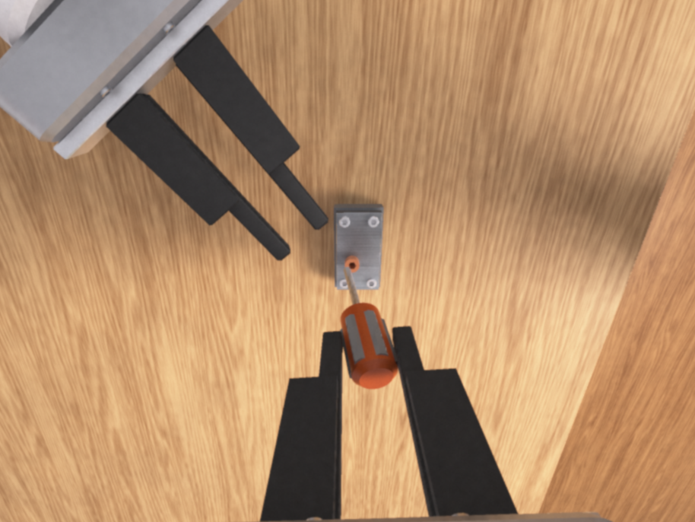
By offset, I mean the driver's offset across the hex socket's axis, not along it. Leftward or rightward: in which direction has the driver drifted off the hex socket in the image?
Leftward

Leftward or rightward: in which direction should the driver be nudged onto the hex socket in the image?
Rightward

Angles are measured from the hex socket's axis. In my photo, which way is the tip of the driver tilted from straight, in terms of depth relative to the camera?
Toward the camera

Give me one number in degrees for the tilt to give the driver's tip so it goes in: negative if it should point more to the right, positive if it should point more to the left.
-8°

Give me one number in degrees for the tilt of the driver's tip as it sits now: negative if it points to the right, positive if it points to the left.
+8°
